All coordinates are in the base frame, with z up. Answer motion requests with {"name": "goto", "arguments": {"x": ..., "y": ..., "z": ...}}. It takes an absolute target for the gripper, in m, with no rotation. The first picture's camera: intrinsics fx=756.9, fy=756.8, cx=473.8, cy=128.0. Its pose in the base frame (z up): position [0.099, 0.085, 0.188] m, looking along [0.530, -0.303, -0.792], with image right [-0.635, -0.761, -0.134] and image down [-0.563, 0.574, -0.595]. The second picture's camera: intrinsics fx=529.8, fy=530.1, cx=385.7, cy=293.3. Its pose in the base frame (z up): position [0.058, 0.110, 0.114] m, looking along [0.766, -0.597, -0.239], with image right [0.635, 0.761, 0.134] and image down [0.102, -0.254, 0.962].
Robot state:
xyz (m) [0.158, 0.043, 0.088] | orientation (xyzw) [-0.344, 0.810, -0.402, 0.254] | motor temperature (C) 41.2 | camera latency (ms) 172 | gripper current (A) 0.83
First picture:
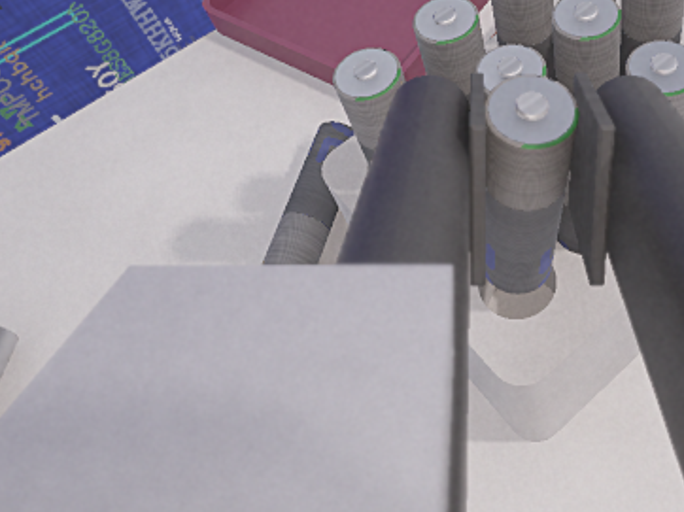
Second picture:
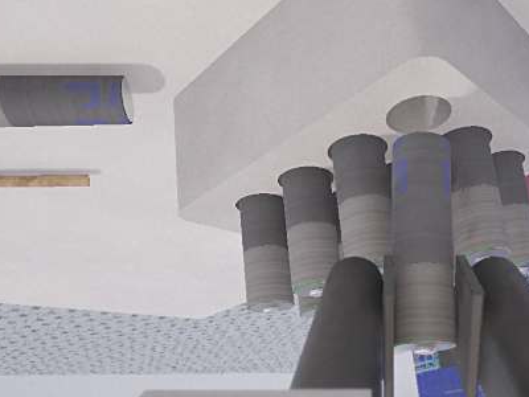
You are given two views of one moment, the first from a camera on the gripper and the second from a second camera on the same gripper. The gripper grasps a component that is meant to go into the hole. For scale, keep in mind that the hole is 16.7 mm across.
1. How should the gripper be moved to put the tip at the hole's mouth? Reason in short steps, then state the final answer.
Now at [0.158, 0.043, 0.088]
Move by [0.000, 0.001, -0.008]
x: 0.158 + 0.000 = 0.158
y: 0.043 + 0.001 = 0.044
z: 0.088 - 0.008 = 0.080
=> {"name": "goto", "arguments": {"x": 0.158, "y": 0.044, "z": 0.080}}
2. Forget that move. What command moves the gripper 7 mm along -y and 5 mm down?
{"name": "goto", "arguments": {"x": 0.158, "y": 0.036, "z": 0.083}}
